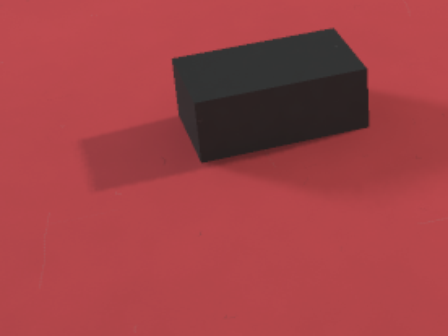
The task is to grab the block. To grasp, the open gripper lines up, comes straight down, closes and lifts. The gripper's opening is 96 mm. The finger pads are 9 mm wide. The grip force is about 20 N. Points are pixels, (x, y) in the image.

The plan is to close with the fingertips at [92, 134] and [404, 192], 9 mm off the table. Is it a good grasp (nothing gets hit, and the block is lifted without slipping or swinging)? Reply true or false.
false
